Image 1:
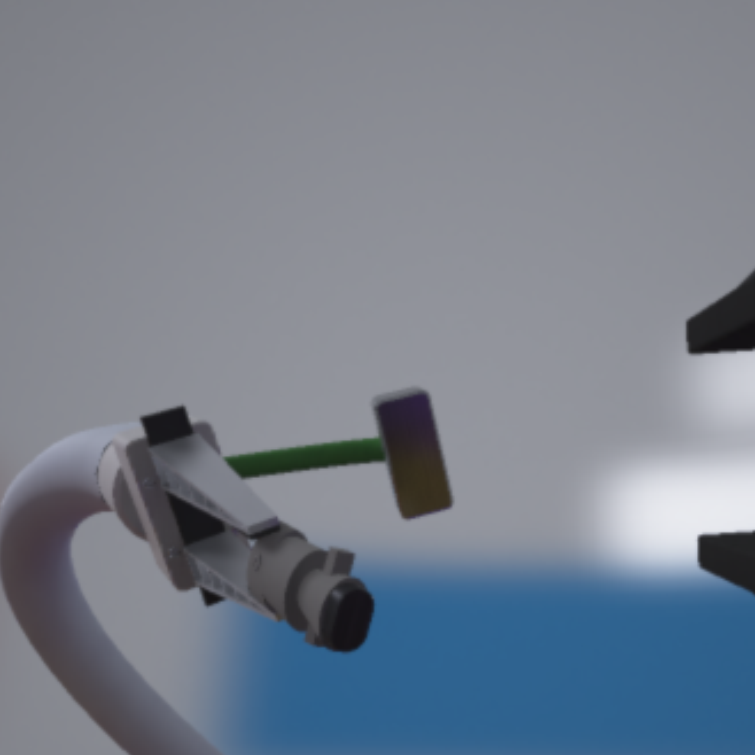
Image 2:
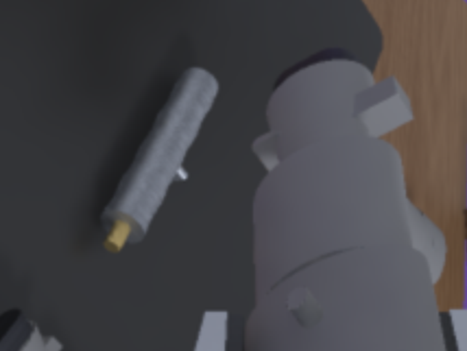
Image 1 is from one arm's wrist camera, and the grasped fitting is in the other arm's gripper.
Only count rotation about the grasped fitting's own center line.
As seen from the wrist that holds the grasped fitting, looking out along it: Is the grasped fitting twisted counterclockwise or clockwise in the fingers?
Counterclockwise
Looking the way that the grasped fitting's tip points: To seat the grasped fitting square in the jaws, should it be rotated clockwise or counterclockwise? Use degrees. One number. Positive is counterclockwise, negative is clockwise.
-32
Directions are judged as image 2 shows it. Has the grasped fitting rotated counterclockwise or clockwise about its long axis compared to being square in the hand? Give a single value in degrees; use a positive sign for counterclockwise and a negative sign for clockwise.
+32
